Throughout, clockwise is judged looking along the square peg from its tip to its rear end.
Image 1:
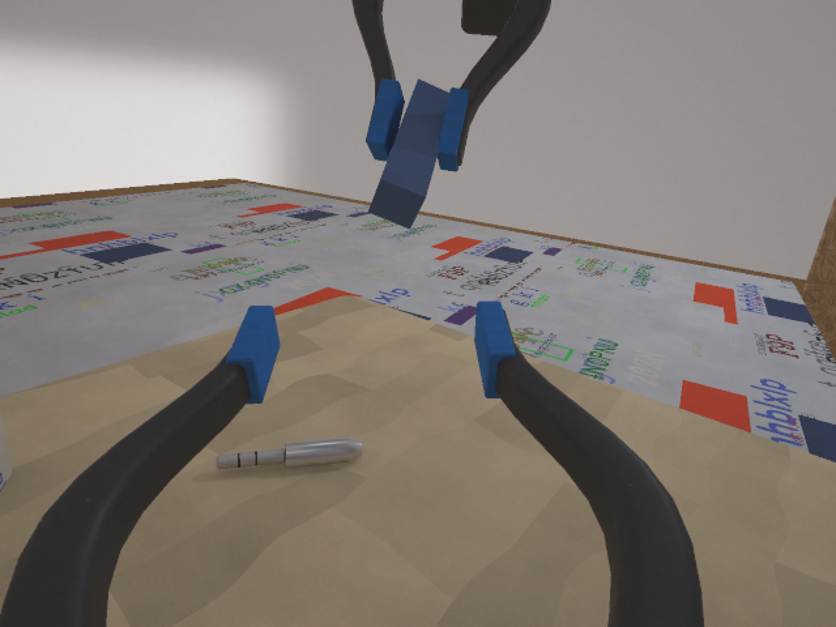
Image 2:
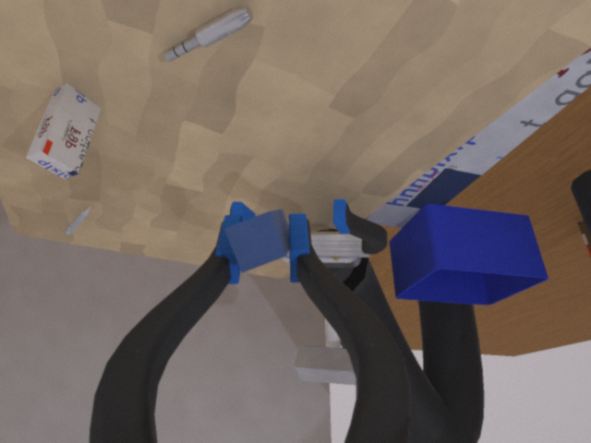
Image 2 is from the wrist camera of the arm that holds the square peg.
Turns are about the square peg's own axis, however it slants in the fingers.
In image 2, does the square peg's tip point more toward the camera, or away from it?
Away

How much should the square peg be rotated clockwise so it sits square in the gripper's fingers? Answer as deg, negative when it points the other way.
-20.0
